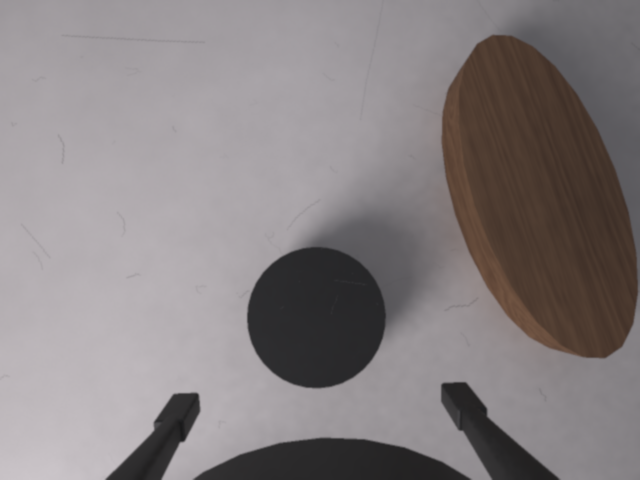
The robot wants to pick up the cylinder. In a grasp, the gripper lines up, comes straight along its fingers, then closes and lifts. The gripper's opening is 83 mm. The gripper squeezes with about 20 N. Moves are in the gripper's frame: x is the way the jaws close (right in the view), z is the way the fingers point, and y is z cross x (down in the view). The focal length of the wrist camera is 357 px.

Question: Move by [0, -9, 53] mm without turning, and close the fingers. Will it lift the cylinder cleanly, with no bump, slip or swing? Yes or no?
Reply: Yes

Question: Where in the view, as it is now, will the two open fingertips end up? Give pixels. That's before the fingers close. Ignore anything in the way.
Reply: [233, 321] and [403, 314]

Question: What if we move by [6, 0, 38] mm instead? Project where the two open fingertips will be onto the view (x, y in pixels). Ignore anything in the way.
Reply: [240, 352] and [424, 345]

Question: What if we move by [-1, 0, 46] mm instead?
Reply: [227, 345] and [403, 339]

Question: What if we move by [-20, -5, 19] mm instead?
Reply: [163, 365] and [374, 356]

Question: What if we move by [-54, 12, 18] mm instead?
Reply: [80, 409] and [288, 401]
